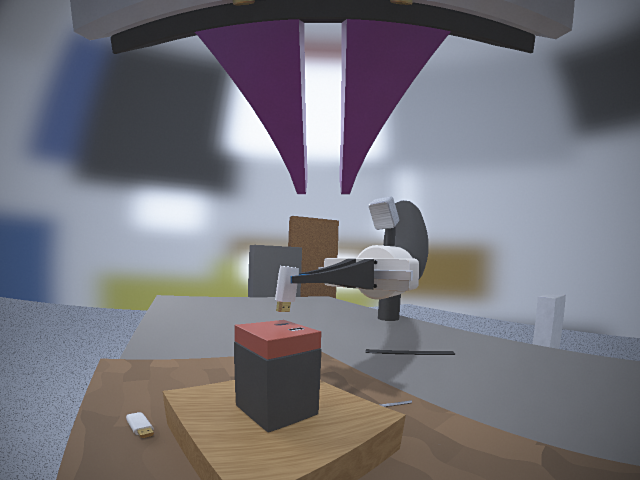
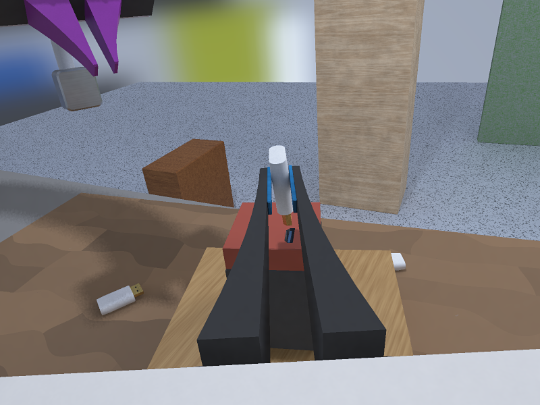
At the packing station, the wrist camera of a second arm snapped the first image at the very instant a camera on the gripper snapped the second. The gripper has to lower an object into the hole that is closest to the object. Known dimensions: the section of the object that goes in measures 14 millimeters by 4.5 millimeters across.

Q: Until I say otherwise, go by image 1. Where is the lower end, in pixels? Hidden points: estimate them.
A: [283, 311]
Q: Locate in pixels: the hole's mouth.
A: [282, 324]
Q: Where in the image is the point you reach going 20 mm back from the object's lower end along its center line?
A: [286, 288]
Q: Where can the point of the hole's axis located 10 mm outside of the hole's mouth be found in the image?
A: [282, 313]
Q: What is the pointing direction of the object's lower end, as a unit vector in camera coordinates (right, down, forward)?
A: [-0.14, 0.99, -0.08]
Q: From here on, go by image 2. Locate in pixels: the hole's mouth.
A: [289, 235]
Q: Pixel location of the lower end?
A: [287, 218]
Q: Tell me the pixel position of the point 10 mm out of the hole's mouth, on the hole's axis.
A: [288, 219]
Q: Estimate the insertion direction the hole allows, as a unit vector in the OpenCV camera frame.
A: [0.09, 0.87, 0.48]
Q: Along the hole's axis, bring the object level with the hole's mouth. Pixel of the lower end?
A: [288, 235]
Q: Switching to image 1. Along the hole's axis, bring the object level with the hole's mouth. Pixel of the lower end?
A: [283, 324]
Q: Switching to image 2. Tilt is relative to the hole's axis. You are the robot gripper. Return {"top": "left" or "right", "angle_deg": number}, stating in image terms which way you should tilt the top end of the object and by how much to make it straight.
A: {"top": "right", "angle_deg": 4}
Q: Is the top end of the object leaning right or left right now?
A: Left
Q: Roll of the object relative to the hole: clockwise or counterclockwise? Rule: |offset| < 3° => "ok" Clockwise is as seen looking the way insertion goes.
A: Counterclockwise
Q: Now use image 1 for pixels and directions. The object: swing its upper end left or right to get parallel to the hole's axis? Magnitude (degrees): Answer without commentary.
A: 6° left
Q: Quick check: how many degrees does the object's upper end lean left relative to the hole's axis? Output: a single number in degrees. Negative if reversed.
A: -6
